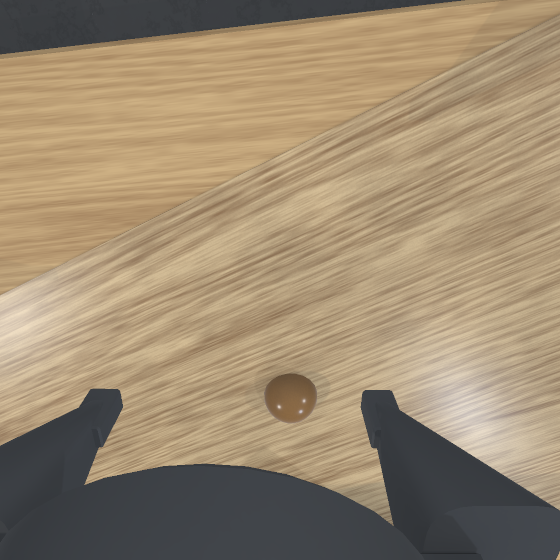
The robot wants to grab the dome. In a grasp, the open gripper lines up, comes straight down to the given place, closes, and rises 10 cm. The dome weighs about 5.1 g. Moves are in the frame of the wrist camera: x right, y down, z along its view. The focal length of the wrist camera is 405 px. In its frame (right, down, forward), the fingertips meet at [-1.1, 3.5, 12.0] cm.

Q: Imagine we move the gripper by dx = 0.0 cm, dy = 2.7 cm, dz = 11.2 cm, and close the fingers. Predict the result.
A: A finger catches its edge, and pushes it aside.
